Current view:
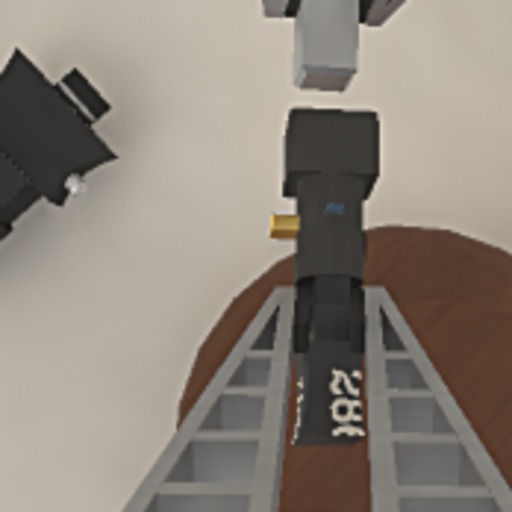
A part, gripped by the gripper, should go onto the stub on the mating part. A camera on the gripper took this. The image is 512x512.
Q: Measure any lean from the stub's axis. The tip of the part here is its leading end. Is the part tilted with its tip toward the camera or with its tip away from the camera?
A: It's tilted 3° with its tip away from the camera.
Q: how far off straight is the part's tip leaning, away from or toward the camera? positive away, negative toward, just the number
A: +3°
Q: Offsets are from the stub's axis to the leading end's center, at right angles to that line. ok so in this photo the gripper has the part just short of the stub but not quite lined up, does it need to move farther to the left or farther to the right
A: farther to the left
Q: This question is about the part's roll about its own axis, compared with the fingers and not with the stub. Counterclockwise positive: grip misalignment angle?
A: -6°
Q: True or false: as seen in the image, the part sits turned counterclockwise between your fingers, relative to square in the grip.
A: False
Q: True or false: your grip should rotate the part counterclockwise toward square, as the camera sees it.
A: True
